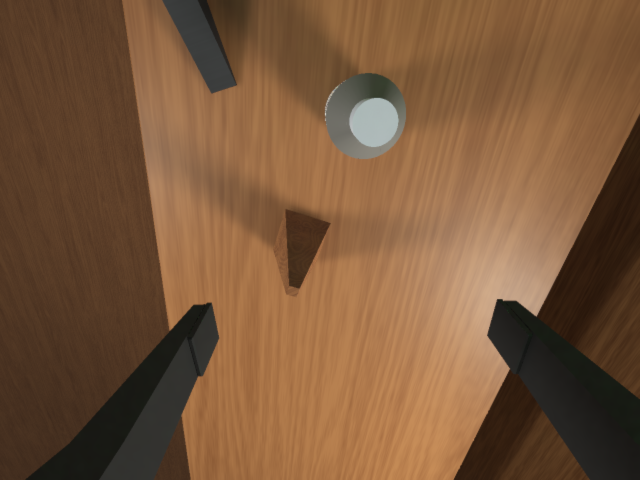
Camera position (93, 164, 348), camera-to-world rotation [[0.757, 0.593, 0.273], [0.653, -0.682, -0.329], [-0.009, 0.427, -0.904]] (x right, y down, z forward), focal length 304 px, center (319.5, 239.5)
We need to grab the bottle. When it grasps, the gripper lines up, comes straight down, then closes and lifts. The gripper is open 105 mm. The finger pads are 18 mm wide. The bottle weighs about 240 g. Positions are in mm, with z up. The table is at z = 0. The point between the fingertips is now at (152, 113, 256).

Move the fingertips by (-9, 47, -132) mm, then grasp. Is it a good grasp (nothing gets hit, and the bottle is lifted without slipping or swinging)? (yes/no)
no

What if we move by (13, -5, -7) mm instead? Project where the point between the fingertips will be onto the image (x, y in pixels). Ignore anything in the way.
(366, 331)

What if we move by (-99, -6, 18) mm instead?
(47, 170)

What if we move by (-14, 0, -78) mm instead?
(324, 220)

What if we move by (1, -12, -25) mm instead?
(332, 298)
